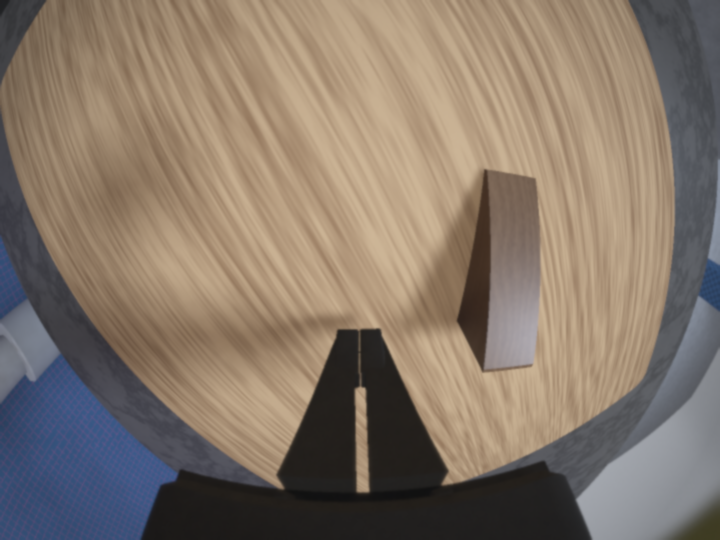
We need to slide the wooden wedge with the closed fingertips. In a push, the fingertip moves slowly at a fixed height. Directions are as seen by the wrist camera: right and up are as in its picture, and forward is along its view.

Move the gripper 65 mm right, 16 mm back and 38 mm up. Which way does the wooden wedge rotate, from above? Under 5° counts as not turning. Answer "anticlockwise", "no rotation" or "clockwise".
clockwise
